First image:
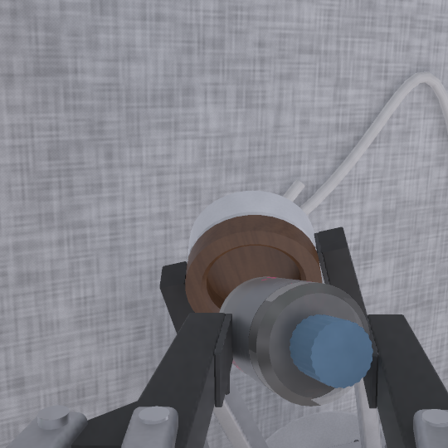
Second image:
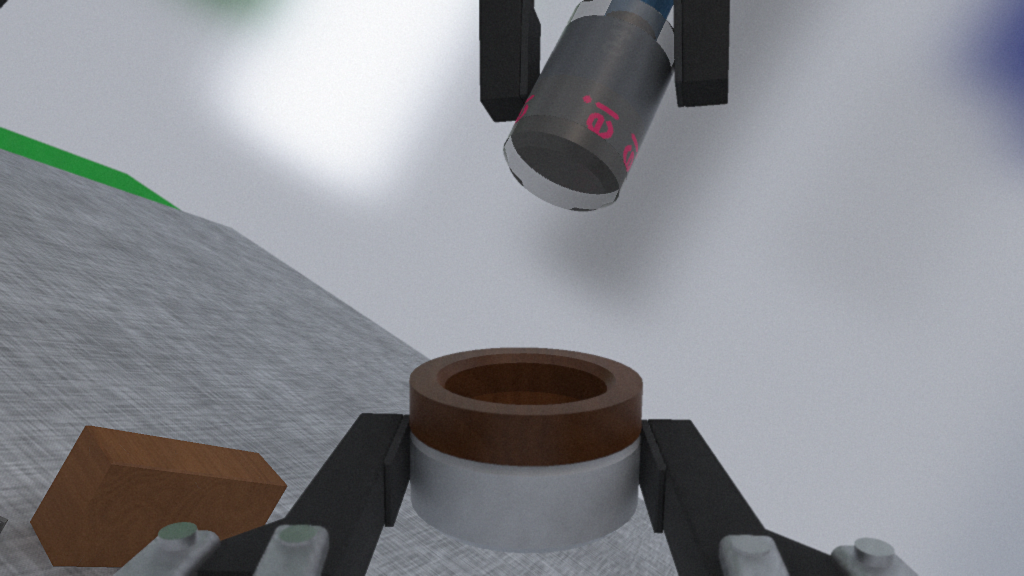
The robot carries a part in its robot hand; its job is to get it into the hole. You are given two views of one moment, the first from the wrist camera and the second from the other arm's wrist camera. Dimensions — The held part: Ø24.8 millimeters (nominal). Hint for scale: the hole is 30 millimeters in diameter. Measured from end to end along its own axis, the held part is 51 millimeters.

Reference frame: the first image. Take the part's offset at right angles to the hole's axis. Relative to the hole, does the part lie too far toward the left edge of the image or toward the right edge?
It lies too far toward the right edge.
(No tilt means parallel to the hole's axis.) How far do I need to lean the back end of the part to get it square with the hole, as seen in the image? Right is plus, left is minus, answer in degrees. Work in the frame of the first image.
-16°
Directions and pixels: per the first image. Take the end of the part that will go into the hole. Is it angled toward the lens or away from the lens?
Away from the lens
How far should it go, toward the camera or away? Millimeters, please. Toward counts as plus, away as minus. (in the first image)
-16.6 mm
